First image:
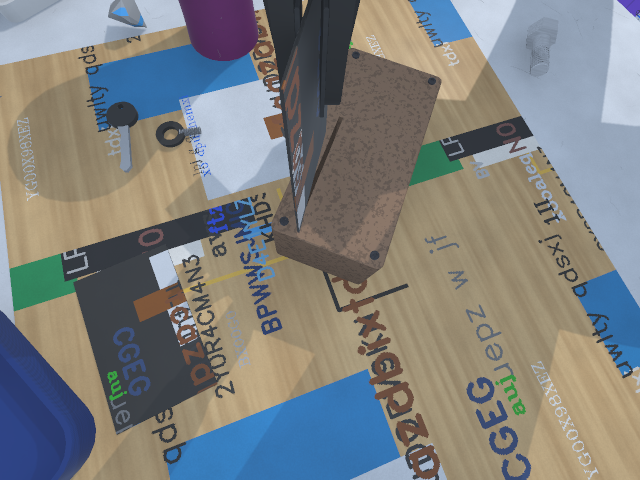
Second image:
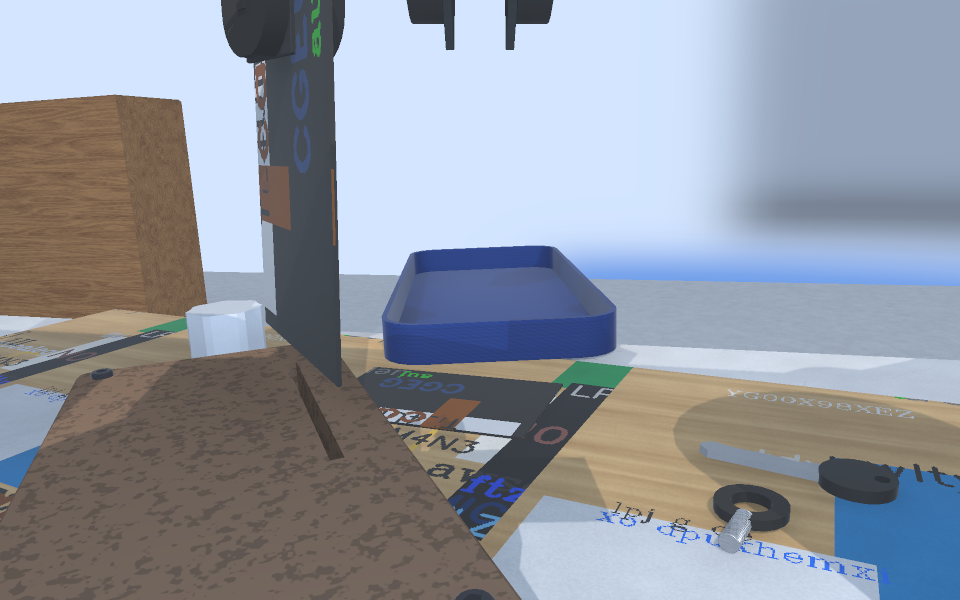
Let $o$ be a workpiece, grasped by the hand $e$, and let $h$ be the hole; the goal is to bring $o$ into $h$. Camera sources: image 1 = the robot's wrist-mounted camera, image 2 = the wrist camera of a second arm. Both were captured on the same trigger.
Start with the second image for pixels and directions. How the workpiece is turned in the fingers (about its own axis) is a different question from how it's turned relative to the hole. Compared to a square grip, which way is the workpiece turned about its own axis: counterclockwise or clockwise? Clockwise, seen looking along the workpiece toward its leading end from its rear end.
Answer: Clockwise
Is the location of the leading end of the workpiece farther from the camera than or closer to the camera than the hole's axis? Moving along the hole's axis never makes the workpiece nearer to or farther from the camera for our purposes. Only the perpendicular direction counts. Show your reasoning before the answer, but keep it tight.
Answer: The second image: leading end at (297, 349), hole at (309, 400)
The first image: leading end at (312, 179), hole at (323, 160)
Let g be the gap along the axis, d the offset away from the second image's camera, and s the offset to the right in the second image
s ≈ -1.3 mm
In the second image it looks 10.8 mm out along the axis: 0.94 g + 0.34 d = 10.8
In the first image it looks -9.6 mm out along the axis: 0.51 g - 0.82 d + 0.27 s = -9.6
Solving: g = 6.0 mm, d = 15.0 mm
Answer: Farther
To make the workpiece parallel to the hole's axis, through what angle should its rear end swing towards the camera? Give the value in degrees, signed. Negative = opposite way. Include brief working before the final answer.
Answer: If it were straight, the workpiece would be seen about 74° from end-on
It's seen about 75° from end-on
Its rear end leans 75 - 74 = 1° farther from the camera, so its leading end points closer to the camera
Answer: +1
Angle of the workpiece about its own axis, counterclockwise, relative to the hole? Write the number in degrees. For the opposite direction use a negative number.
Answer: +7
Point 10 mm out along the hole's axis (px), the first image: (325, 149)
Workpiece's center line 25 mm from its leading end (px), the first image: (312, 149)
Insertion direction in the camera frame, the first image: [-0.05, 0.29, 0.96]
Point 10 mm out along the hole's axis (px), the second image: (304, 350)
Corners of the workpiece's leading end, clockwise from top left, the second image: (267, 324), (270, 323), (339, 384), (334, 385)
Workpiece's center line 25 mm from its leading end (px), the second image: (293, 229)
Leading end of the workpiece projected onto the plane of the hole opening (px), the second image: (300, 377)
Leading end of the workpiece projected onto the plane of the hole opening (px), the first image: (311, 185)
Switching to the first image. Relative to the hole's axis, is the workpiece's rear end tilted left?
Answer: Yes
